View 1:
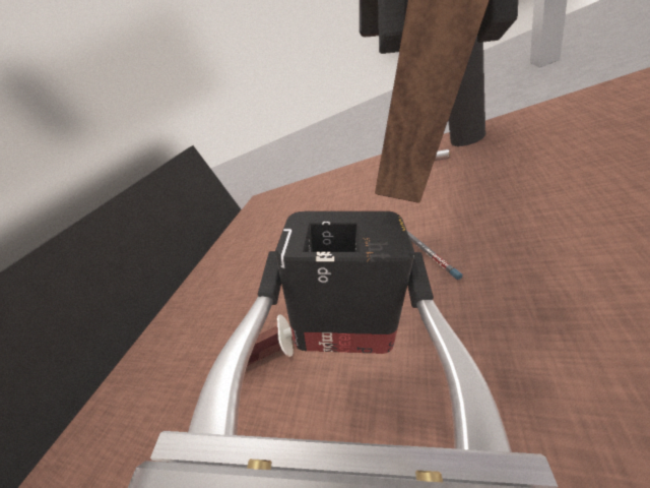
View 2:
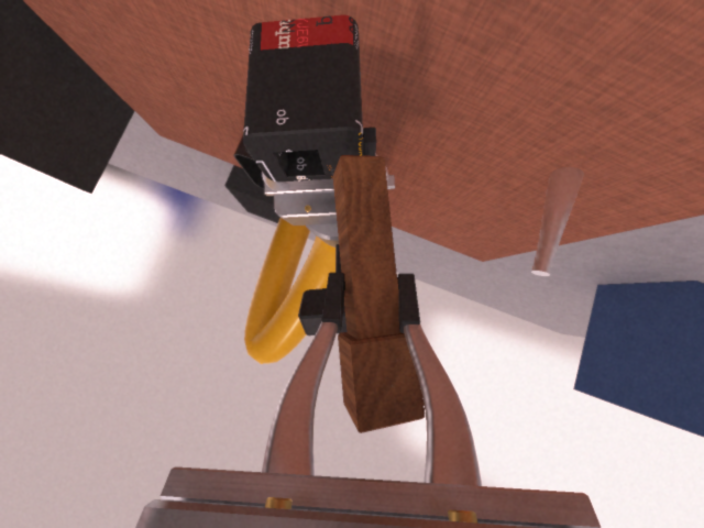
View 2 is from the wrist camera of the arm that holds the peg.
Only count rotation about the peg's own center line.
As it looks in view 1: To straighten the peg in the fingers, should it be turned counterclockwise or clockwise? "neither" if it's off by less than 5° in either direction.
counterclockwise

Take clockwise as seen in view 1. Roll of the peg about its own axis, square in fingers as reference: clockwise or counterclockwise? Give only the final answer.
clockwise
